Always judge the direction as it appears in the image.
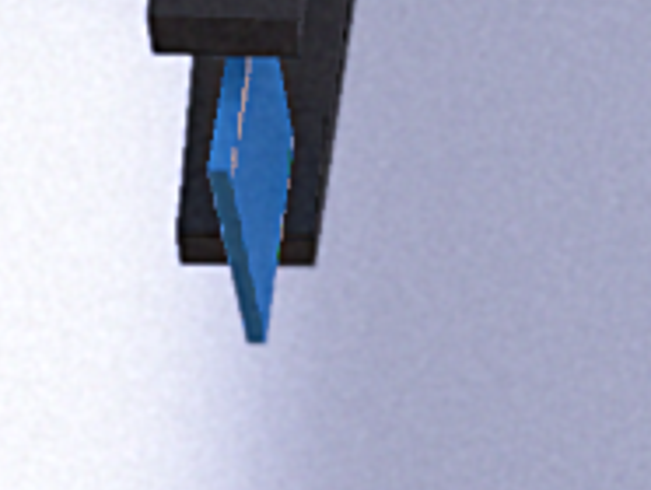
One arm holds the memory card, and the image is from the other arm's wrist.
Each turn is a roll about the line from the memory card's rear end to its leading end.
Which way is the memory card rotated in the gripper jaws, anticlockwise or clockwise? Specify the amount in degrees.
anticlockwise, 5 degrees
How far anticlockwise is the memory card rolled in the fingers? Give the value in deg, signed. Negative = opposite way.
+5
